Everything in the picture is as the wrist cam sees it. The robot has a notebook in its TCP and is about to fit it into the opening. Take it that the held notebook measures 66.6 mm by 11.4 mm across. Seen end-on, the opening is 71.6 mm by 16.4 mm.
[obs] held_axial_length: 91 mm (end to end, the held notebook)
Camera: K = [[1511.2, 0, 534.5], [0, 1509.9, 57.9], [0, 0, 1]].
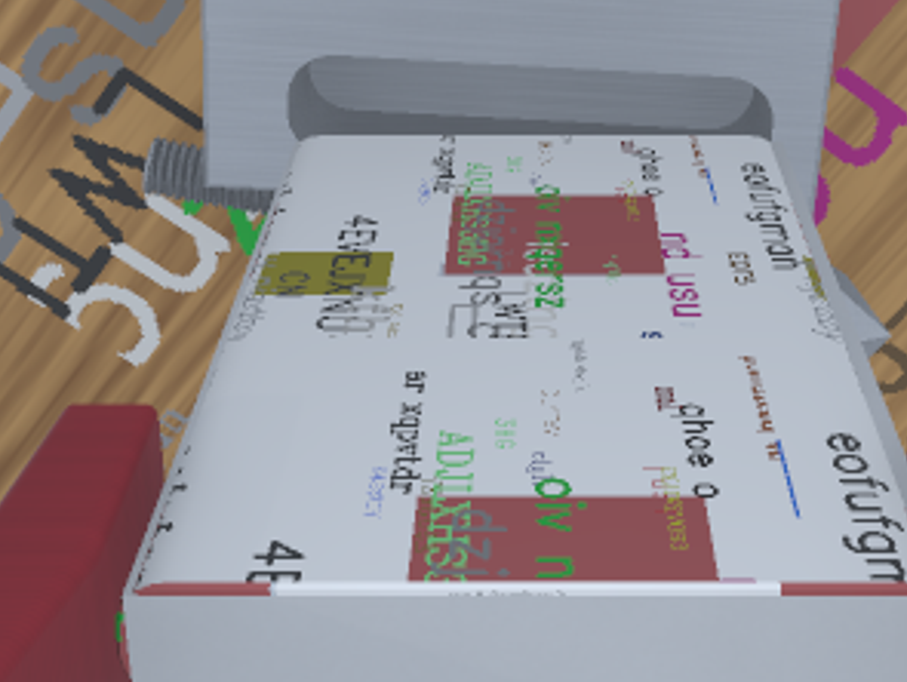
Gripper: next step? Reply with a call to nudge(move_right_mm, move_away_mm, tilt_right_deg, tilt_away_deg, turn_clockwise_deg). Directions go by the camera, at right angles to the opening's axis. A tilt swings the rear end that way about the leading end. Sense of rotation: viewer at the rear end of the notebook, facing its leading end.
nudge(-1.0, -0.7, -1, -1, 3)
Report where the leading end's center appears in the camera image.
(534, 173)
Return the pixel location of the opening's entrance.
(529, 118)
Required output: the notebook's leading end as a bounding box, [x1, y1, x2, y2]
[289, 134, 778, 211]
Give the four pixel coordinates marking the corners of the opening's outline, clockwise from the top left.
(288, 52), (777, 79), (765, 182), (287, 156)
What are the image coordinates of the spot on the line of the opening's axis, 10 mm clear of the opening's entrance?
(528, 144)
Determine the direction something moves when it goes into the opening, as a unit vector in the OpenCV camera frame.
[0.01, -0.32, 0.95]
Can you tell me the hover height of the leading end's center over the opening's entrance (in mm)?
18.8 mm
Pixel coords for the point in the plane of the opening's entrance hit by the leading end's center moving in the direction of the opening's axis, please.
(536, 122)
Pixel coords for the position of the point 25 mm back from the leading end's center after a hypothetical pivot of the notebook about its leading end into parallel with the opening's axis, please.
(532, 255)
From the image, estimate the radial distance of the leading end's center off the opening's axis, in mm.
1.2 mm
